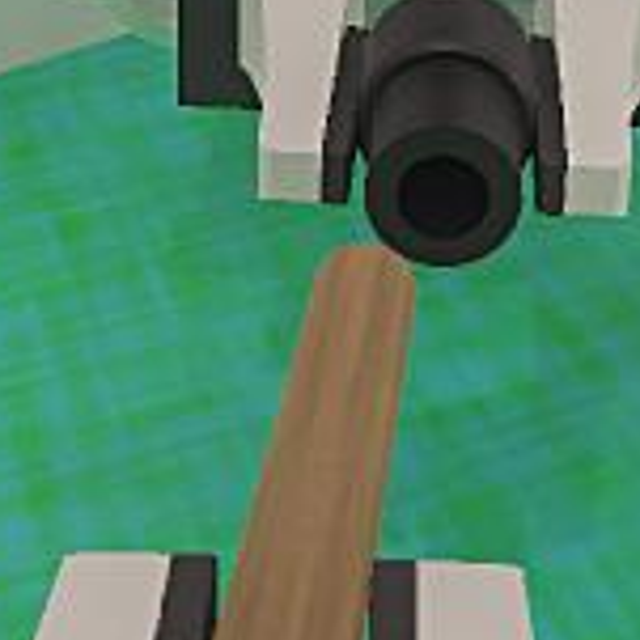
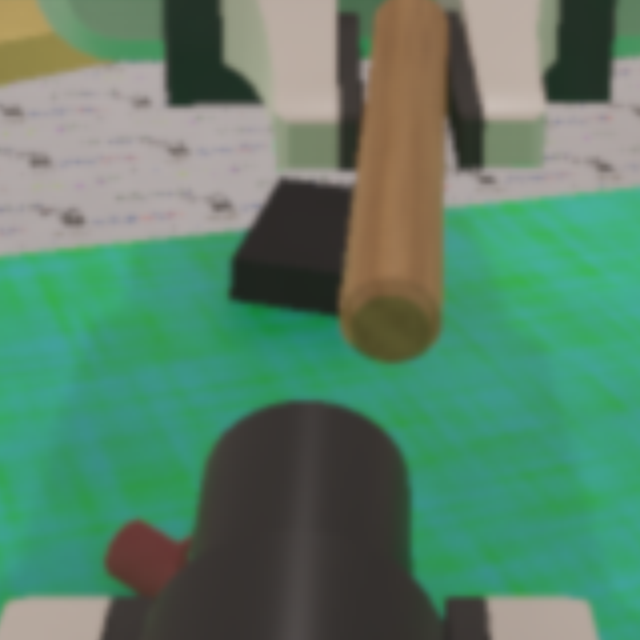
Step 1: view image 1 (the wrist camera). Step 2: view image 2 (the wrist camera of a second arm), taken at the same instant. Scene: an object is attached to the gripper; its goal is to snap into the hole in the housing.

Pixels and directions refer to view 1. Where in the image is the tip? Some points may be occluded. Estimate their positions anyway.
(366, 283)
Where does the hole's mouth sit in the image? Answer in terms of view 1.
(442, 197)
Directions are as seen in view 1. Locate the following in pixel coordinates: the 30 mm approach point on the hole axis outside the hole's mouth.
(432, 466)
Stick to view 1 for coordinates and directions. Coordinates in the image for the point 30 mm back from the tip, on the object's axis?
(296, 605)
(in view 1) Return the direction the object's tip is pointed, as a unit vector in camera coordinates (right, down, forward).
[0.08, -0.29, 0.96]
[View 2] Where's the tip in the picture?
(390, 328)
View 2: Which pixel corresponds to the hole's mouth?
(306, 488)
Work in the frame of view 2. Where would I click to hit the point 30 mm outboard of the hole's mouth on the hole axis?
(325, 212)
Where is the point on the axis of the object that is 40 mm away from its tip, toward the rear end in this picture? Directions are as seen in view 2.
(409, 47)
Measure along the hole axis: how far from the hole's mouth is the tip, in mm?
13.7 mm
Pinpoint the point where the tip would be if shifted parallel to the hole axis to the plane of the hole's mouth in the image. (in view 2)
(391, 472)
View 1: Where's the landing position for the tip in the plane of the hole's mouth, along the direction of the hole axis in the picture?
(378, 181)
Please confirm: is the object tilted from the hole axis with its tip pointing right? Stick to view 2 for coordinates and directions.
no
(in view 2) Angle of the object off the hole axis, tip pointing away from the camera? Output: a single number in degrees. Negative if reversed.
2.7
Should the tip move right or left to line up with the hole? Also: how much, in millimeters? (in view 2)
left, 4.5 mm
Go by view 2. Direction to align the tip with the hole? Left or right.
left
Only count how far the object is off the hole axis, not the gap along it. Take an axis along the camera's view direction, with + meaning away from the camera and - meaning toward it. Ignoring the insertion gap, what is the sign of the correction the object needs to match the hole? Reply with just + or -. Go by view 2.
+
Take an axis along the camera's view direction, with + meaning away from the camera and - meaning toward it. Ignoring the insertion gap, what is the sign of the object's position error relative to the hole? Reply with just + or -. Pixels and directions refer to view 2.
-
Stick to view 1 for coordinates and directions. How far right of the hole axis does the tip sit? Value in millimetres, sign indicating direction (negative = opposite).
-4.6
